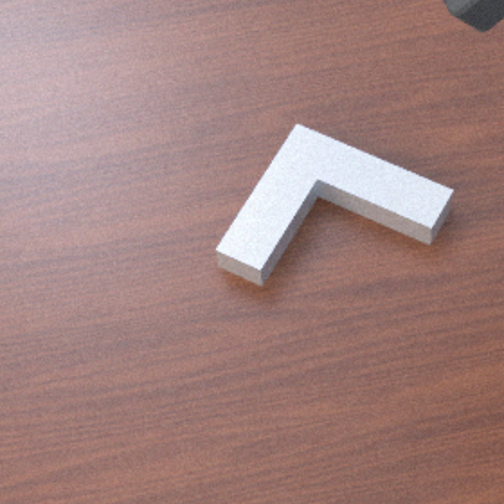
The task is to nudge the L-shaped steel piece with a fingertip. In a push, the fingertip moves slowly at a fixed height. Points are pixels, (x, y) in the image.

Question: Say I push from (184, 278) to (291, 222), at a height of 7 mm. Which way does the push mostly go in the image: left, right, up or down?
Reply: right

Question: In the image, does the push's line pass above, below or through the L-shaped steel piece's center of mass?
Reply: Through it

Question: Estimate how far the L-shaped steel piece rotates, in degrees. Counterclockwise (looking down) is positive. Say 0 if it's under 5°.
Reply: 0
